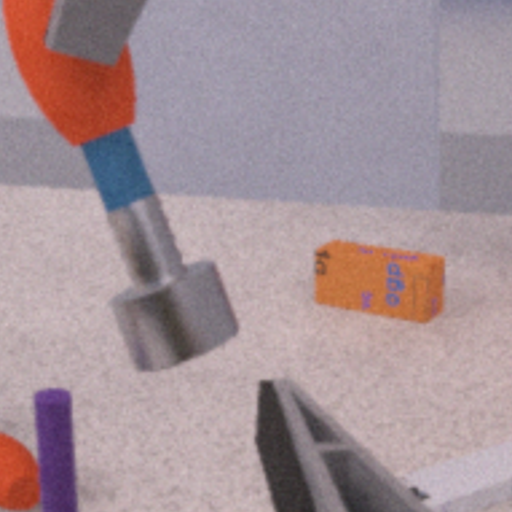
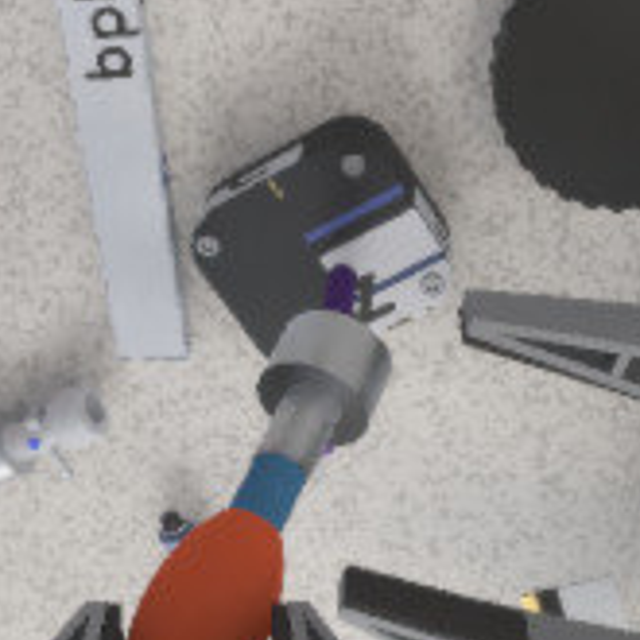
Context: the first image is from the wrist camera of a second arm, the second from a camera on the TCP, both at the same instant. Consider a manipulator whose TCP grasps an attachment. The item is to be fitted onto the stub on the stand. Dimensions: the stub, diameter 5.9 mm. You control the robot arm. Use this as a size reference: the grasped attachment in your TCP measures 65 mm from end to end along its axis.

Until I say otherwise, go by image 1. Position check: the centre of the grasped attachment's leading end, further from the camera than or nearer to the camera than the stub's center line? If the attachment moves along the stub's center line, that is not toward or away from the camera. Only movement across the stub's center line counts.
Further

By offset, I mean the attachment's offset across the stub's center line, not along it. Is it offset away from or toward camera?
Away

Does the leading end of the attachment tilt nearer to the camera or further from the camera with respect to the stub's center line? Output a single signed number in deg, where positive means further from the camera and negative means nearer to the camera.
-10.8

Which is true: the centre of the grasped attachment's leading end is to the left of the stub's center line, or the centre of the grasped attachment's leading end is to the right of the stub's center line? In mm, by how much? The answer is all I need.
Right, 21.1 mm

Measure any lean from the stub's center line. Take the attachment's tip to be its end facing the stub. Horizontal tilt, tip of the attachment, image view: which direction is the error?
Right

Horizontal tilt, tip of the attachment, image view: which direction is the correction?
Left
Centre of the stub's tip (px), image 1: (52, 395)
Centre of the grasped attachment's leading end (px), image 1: (187, 349)
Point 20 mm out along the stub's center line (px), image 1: (44, 271)
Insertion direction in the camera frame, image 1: [0.05, 0.97, 0.24]
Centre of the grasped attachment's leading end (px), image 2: (338, 351)
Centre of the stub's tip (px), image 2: (317, 442)
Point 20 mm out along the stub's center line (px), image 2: (306, 519)
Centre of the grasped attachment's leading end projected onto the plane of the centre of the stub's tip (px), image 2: (341, 333)
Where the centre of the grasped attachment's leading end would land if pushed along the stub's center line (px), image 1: (188, 381)

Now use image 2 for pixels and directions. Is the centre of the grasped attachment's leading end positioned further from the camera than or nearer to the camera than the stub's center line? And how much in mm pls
Nearer, 21.3 mm

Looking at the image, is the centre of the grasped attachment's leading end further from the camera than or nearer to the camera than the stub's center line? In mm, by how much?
Nearer, 21.3 mm

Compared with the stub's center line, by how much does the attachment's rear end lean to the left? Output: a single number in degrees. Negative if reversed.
13.9

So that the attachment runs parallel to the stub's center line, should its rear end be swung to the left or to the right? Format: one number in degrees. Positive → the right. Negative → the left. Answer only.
13.9
